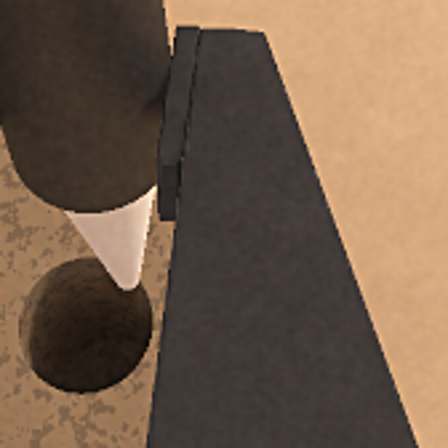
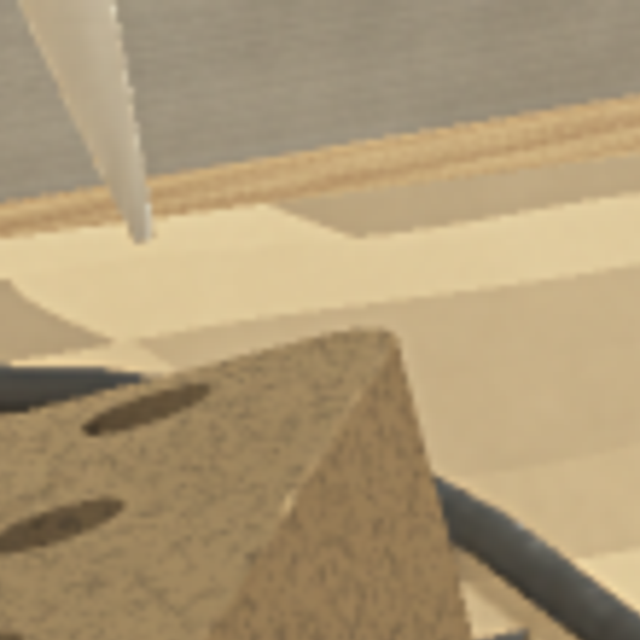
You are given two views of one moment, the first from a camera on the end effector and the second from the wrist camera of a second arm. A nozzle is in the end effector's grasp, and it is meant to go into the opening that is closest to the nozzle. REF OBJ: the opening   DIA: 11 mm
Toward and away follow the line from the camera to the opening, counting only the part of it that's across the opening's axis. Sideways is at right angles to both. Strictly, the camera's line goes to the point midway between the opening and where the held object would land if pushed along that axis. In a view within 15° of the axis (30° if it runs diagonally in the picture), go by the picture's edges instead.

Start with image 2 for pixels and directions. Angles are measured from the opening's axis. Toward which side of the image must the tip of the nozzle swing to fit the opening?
Left
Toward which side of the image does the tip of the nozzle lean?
Right
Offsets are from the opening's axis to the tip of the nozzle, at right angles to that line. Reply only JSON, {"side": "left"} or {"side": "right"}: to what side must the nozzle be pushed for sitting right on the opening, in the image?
{"side": "left"}
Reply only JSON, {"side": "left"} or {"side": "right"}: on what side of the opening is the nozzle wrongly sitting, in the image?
{"side": "right"}
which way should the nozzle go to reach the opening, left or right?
left
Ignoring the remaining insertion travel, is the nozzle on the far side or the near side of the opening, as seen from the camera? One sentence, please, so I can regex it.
It is on the far side.
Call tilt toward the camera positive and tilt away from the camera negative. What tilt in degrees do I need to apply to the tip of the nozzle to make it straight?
-3°
